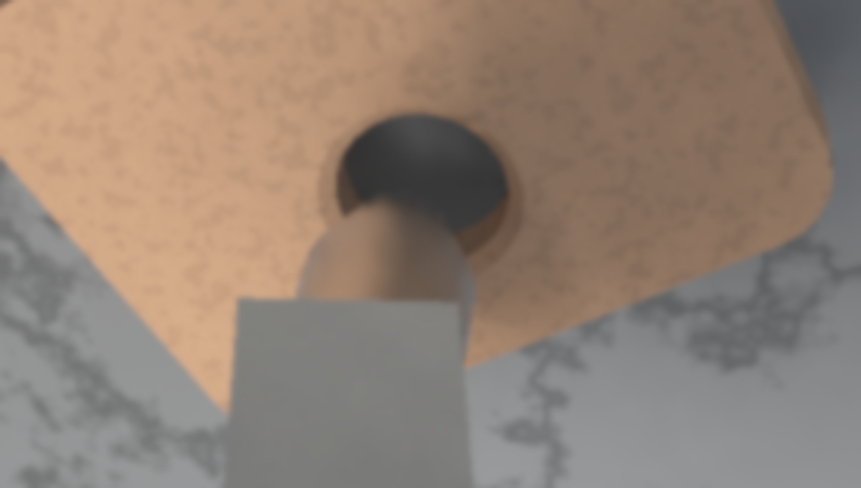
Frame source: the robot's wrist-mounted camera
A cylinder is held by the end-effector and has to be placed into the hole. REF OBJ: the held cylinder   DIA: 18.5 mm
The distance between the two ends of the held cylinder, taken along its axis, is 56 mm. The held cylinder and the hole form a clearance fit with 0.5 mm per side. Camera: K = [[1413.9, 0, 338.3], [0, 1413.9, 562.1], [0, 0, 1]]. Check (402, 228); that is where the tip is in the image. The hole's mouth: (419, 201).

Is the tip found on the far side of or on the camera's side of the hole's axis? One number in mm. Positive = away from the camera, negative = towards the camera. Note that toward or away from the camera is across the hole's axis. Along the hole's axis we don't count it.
+3
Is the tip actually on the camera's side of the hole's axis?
No
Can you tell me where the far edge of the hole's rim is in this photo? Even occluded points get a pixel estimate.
(403, 272)
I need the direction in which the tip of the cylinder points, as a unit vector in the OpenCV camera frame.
[0.16, -0.73, 0.66]
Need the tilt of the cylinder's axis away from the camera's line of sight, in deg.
35.3 degrees
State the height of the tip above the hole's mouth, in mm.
2 mm
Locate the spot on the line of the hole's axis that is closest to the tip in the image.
(417, 210)
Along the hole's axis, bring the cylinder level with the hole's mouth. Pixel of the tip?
(404, 220)
